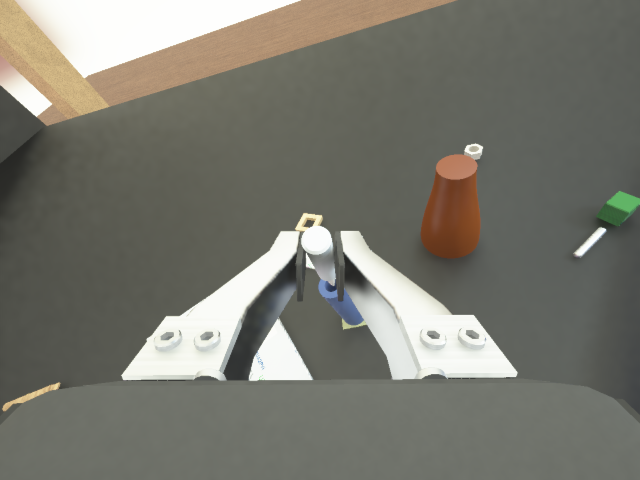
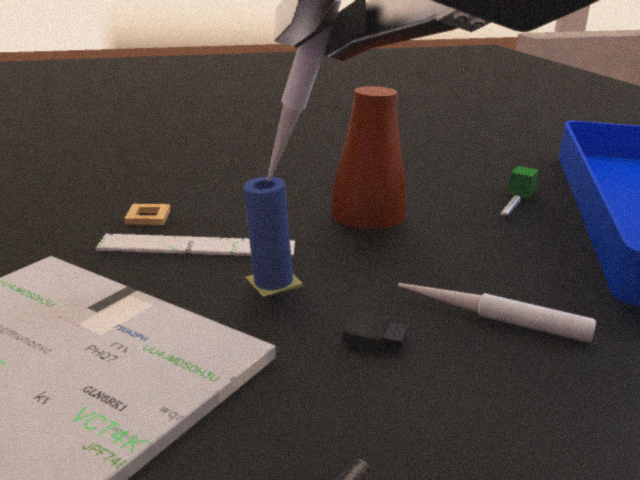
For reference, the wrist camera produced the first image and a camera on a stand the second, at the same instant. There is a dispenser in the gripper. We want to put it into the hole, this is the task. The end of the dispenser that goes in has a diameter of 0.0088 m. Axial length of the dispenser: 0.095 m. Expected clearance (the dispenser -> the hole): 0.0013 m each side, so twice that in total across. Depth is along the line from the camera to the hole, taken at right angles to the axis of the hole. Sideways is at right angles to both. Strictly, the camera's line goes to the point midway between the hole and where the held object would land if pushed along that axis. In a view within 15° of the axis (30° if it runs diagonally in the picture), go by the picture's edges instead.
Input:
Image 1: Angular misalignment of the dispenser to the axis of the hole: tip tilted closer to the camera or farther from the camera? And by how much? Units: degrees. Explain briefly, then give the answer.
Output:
If it were straight, the dispenser would be seen about 33° from end-on
It's seen about 11° from end-on
Its back end leans 33 - 11 = 22° closer to the camera, so its tip points farther from the camera
Final answer: Farther, 22°
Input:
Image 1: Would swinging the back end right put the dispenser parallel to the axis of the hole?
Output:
No
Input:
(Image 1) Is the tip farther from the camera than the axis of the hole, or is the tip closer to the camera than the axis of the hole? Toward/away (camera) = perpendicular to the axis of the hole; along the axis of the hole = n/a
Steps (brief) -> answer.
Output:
Image 1: tip at (333, 284), hole at (332, 284)
Image 2: tip at (268, 179), hole at (264, 184)
Let g be the gap along the axis, d the offset away from image 1's camera, and s the offset to the right in image 1
s ≈ 0.4 mm
In image 1 it looks -0.7 mm out along the axis: 0.55 g + 0.83 d = -0.7
In image 2 it looks 2.2 mm out along the axis: 0.92 g + 0.25 d + 0.3 s = 2.2
Solving: g = 3.0 mm, d = -2.9 mm
Final answer: Closer
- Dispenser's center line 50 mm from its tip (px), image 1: (326, 267)
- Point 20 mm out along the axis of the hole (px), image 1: (321, 270)
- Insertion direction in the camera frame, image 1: [0.37, 0.57, 0.73]
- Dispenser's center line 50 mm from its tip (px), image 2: (297, 90)
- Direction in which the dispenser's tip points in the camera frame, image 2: [-0.31, 0.75, 0.59]
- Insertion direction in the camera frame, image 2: [0.05, 0.88, 0.47]
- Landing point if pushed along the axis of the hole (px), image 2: (269, 185)
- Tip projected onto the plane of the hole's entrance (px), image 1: (334, 286)
